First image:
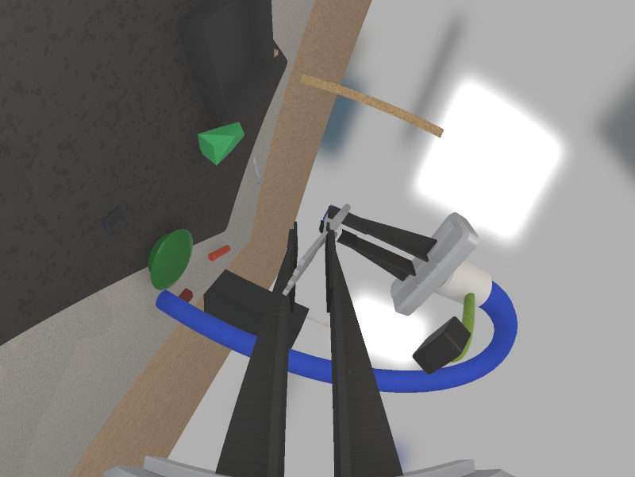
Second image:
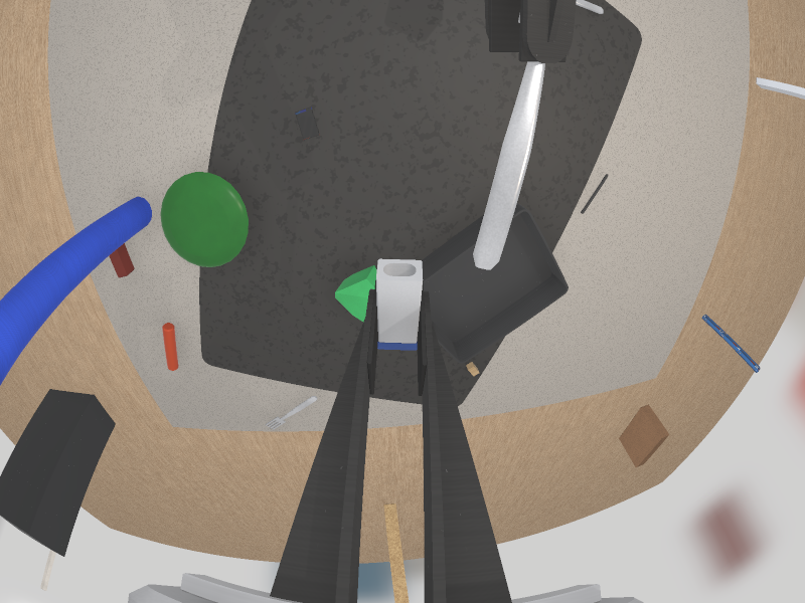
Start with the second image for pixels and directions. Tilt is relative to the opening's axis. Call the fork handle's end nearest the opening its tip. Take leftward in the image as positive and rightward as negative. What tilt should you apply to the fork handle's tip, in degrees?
-6°
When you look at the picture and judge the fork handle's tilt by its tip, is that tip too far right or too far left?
The tip is too far left.
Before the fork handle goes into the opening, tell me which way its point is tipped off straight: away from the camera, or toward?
Toward
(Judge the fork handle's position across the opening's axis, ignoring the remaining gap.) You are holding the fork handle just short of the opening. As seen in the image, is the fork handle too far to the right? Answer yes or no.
Yes
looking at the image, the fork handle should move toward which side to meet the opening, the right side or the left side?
the left side
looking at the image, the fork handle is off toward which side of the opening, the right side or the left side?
the right side
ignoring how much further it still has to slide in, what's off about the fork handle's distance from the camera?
it's too far
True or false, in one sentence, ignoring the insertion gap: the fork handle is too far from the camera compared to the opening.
True, it is too far from the camera.
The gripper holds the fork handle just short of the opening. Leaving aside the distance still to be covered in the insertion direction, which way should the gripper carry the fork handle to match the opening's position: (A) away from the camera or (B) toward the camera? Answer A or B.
B
